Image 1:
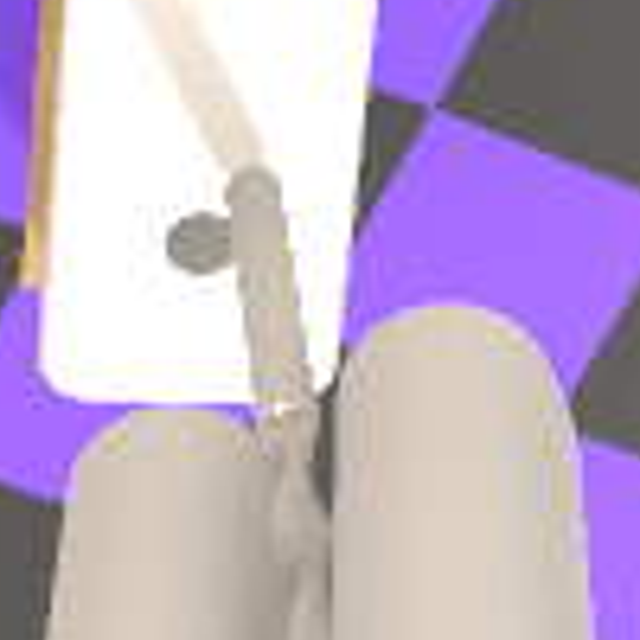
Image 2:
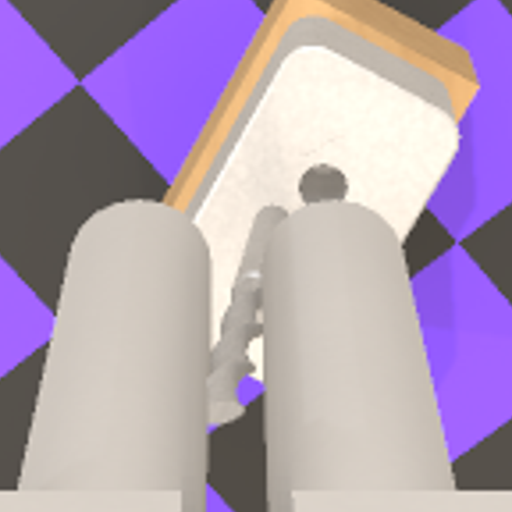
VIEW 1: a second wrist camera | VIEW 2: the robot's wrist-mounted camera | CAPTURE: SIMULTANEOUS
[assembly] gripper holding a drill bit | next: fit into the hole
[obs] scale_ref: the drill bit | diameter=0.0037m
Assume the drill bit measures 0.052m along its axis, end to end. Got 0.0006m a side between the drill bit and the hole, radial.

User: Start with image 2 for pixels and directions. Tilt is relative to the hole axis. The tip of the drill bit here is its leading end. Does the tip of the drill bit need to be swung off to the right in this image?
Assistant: No.
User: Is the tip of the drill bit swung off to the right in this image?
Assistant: Yes.
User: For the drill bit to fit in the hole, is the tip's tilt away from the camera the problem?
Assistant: Yes
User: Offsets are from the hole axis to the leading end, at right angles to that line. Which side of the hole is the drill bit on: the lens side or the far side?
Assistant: the far side
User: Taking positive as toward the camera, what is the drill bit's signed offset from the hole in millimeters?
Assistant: -3.4 mm
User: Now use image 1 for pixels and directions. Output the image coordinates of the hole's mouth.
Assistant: (201, 244)
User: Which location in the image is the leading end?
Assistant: (252, 186)
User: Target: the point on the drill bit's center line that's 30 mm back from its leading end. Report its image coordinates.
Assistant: (301, 507)
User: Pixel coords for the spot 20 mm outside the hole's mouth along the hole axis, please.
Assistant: (204, 443)
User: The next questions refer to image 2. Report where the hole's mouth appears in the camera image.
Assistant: (323, 187)
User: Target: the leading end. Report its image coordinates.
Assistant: (272, 222)
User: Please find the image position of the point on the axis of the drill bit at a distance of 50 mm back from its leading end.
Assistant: (222, 401)
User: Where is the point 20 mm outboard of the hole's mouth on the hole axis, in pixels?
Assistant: (323, 254)
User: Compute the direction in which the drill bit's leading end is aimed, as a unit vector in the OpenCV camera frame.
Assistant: [0.09, -0.22, 0.97]
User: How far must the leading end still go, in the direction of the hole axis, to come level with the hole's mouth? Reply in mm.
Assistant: 1.3 mm
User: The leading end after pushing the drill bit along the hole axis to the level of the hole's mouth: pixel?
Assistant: (273, 218)
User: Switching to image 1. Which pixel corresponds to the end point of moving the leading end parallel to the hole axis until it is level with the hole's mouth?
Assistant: (252, 175)
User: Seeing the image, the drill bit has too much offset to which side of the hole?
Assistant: The right
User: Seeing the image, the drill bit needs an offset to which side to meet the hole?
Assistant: The left
